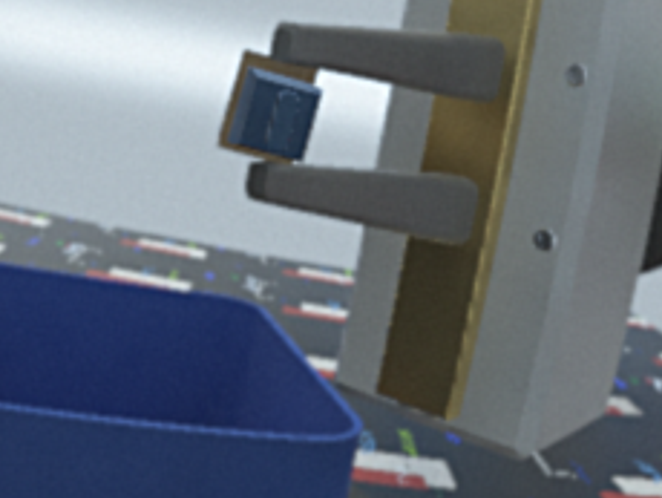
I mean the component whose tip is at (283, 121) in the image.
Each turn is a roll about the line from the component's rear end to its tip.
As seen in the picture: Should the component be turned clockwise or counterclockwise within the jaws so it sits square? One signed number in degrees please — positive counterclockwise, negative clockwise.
5
